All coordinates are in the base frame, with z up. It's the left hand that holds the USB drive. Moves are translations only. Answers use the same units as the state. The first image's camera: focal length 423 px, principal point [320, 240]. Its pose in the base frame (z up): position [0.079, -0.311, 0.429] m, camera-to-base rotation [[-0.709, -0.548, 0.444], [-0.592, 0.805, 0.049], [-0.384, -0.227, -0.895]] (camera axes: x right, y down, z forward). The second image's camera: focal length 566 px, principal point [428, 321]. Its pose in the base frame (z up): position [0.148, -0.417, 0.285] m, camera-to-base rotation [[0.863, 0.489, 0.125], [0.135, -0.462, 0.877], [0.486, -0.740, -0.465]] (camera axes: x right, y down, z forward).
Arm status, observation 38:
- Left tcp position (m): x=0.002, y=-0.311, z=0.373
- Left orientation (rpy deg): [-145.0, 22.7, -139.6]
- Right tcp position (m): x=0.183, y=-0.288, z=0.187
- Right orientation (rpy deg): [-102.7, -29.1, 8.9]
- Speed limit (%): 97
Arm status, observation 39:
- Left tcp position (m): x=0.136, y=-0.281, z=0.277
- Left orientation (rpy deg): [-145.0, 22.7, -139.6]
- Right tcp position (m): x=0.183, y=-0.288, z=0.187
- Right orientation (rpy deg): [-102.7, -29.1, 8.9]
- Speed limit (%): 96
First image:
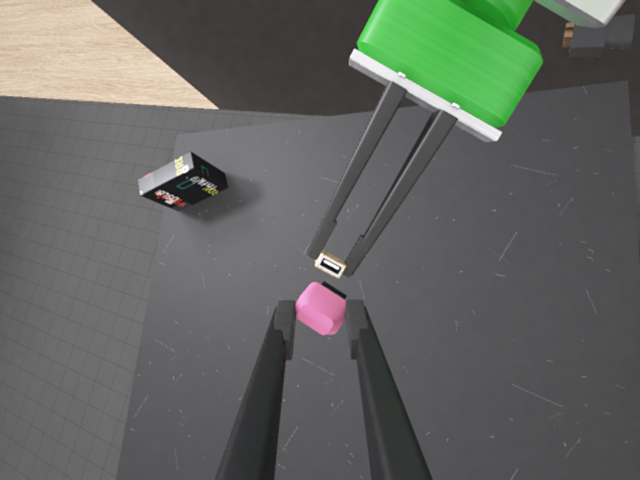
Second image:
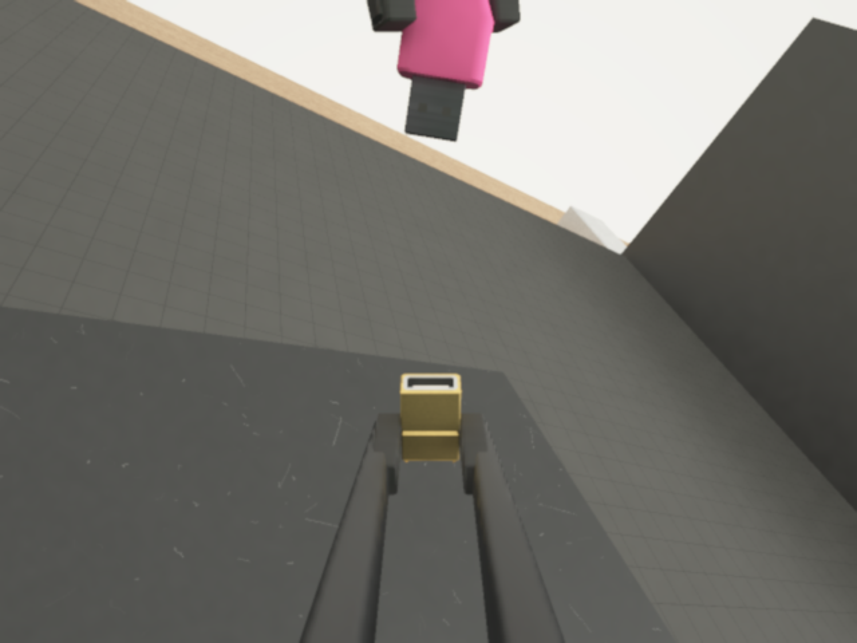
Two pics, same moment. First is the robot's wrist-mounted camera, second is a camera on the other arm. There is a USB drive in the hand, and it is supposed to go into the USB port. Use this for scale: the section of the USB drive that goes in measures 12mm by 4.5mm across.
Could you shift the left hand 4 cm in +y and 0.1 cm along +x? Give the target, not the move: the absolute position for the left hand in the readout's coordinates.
x=0.137, y=-0.241, z=0.277
